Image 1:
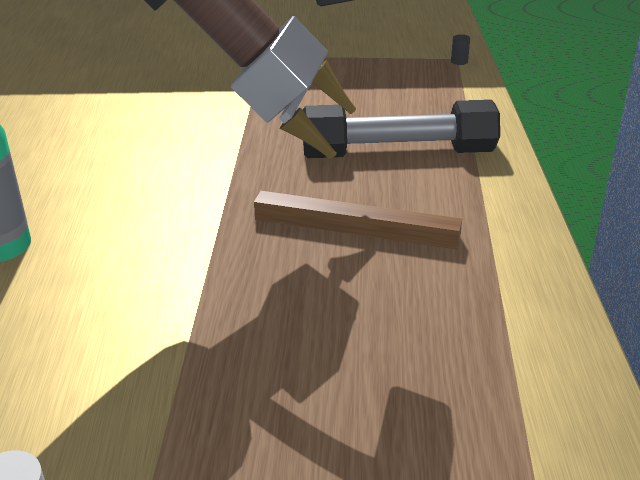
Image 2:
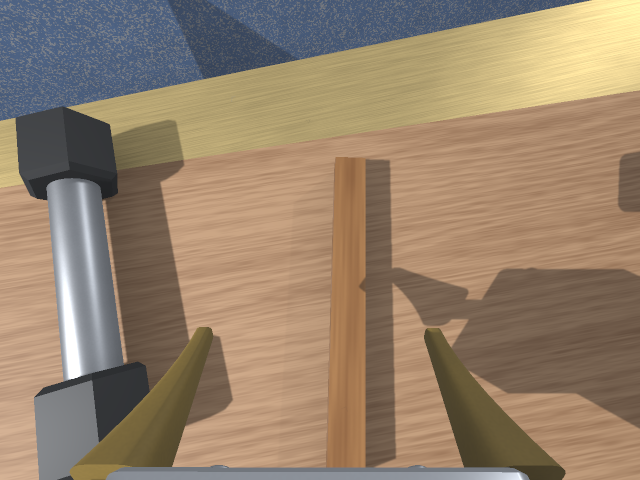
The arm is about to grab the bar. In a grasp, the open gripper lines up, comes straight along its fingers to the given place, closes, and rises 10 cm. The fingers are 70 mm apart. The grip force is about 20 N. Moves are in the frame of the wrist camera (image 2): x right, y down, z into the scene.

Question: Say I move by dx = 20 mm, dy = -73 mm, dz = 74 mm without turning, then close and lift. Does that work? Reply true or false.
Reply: false

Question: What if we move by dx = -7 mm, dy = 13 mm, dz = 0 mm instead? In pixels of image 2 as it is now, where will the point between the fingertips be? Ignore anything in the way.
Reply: (297, 373)

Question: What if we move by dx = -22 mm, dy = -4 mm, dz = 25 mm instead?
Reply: (265, 304)

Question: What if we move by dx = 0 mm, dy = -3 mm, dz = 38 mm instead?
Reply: (319, 302)

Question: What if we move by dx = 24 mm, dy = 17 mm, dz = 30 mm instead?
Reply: (376, 353)

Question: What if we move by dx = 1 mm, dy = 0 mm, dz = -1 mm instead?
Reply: (321, 333)

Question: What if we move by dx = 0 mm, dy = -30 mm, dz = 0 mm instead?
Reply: (318, 241)

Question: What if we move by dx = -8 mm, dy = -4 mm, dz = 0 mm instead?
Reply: (293, 320)

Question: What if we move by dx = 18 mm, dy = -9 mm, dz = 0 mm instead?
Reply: (371, 306)
